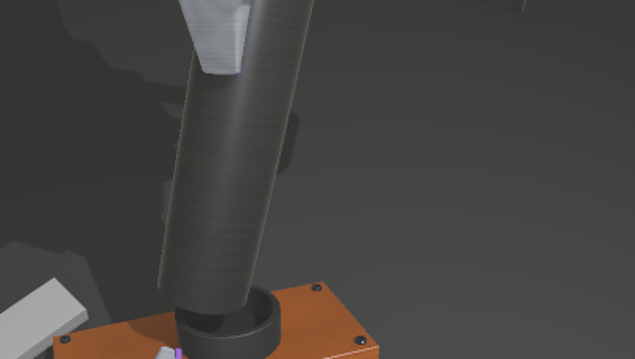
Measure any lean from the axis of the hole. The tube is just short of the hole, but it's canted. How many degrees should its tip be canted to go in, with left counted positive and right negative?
-15°

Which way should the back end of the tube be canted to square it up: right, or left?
It should be canted left.

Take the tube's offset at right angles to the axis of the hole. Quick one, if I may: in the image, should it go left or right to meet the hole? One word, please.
right

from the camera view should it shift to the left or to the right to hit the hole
to the right
